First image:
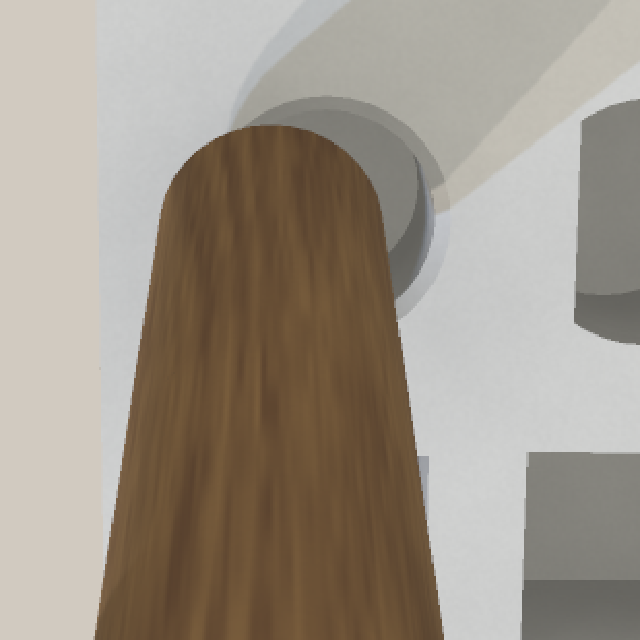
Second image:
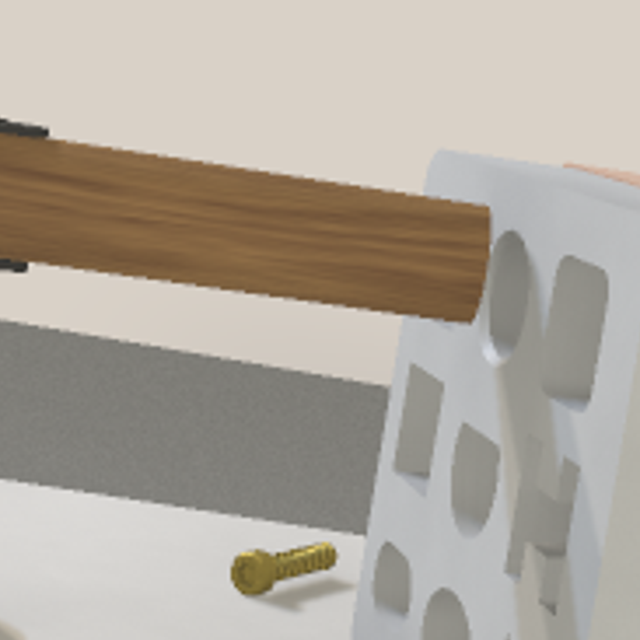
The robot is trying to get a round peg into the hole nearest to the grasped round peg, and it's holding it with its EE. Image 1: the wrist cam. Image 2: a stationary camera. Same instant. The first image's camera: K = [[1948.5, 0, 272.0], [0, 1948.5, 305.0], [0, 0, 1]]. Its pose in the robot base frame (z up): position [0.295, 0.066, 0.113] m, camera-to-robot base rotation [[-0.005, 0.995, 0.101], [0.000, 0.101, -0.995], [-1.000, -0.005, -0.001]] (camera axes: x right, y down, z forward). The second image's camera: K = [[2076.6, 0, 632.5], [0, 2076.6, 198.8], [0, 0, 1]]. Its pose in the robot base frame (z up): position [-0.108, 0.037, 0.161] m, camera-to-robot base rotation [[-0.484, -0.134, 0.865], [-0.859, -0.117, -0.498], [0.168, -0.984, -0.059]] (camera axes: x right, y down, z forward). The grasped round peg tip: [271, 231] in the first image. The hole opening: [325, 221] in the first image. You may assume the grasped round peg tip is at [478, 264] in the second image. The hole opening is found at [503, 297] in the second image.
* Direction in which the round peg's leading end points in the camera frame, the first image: [0.00, -0.39, 0.92]
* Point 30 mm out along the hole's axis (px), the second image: [376, 282]
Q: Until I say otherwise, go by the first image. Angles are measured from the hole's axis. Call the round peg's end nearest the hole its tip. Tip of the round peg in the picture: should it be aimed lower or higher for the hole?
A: lower
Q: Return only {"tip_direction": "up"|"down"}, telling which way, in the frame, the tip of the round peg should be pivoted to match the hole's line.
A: {"tip_direction": "down"}
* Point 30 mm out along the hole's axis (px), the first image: [332, 267]
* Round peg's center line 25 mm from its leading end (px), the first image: [270, 313]
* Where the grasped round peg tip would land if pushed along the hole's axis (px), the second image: [508, 268]
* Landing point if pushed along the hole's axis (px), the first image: [271, 221]
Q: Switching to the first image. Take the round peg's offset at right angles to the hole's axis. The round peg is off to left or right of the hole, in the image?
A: Left
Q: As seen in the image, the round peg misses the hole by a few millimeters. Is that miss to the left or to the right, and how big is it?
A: To the left, 6.7 mm
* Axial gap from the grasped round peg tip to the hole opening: 7.2 mm
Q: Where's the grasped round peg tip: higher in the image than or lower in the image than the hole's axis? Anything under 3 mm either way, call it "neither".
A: neither
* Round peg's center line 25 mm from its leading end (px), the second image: [368, 248]
